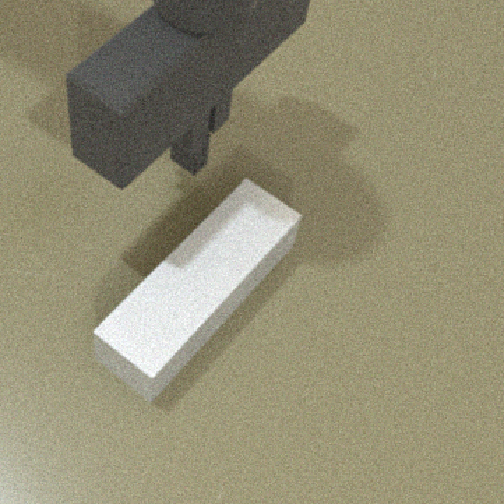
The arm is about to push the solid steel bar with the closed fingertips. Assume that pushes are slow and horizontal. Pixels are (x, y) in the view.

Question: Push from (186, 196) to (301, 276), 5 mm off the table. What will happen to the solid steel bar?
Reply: It slides, and turns clockwise by about 45° (seen from above).

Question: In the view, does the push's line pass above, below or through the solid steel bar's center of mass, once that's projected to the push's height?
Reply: Above it

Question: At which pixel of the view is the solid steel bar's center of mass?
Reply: (200, 285)

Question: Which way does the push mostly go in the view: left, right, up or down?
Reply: right
